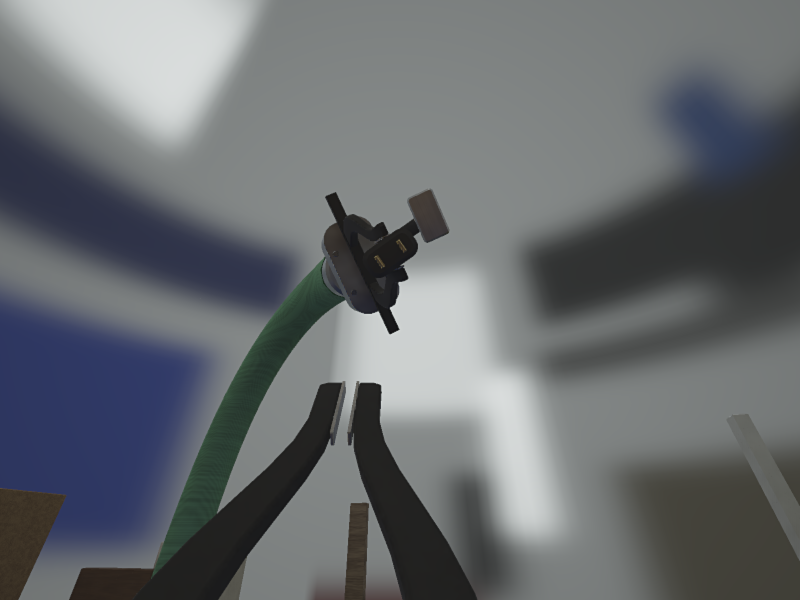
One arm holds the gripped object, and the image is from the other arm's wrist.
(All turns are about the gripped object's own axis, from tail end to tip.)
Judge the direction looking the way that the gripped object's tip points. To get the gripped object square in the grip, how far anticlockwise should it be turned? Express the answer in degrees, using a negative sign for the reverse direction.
11

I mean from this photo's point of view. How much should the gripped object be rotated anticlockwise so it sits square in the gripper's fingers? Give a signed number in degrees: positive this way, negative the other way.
-11

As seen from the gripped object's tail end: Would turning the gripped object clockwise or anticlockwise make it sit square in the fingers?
Anticlockwise

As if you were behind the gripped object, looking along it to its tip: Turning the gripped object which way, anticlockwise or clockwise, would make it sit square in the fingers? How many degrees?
Anticlockwise, 11°
